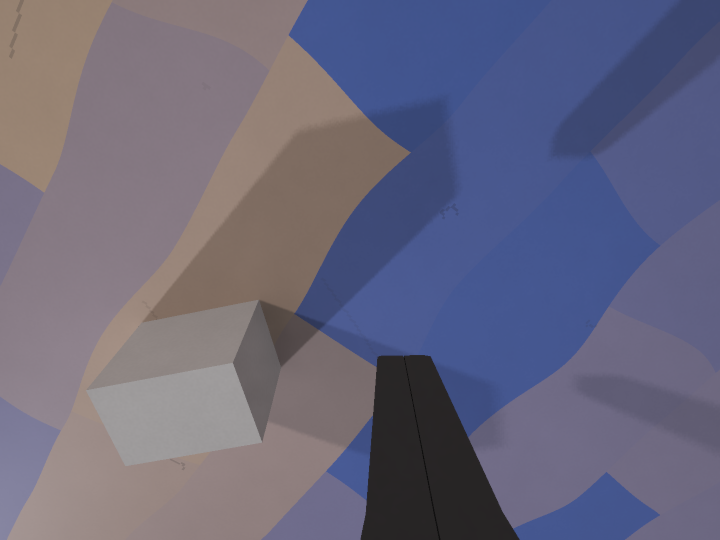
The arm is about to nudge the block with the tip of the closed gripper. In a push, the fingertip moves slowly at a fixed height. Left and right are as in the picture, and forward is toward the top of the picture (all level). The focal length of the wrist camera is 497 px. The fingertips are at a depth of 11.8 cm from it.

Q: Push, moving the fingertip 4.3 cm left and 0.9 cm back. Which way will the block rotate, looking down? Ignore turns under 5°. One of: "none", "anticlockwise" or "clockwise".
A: none
